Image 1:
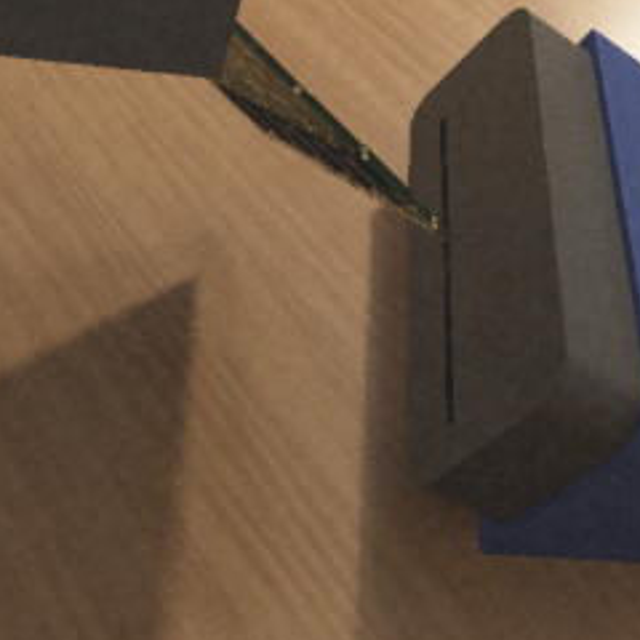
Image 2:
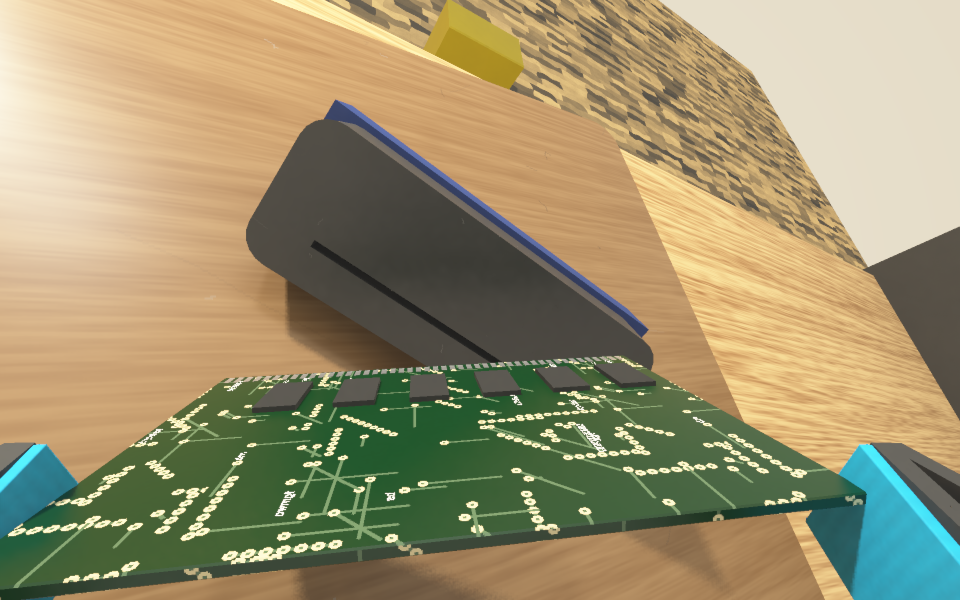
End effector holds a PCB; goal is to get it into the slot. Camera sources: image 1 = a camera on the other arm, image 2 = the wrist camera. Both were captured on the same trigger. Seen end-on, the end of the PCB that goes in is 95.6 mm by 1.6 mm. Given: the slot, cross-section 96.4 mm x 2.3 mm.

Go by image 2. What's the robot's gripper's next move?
Swing the PCB's rear end 5° left and 12° away from the camera, pivoting on its leading end. Turn it 36° clockwise, as seen from its rear end. Shift the PCB 4.0 mm right and 2.5 mm away from the camera. Then slide it straight in.
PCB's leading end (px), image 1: (348, 180)
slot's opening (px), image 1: (446, 253)
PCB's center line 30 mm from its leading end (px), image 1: (253, 88)
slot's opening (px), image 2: (453, 334)
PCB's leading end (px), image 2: (436, 369)
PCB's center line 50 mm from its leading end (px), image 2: (451, 473)
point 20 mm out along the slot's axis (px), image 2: (452, 365)
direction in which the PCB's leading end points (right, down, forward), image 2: [-0.14, -0.12, 0.98]
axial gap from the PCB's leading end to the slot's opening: 27.4 mm
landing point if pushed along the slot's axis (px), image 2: (440, 326)
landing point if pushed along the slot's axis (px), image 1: (445, 238)
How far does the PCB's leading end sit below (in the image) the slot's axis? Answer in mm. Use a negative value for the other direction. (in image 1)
-2.8
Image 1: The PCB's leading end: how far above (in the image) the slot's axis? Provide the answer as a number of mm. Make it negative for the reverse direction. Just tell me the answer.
2.8
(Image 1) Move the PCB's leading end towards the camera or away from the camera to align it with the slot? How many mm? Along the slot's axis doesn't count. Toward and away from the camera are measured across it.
towards, 3.8 mm
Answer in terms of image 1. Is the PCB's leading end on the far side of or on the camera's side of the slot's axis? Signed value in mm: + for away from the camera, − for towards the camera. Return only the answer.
3.8
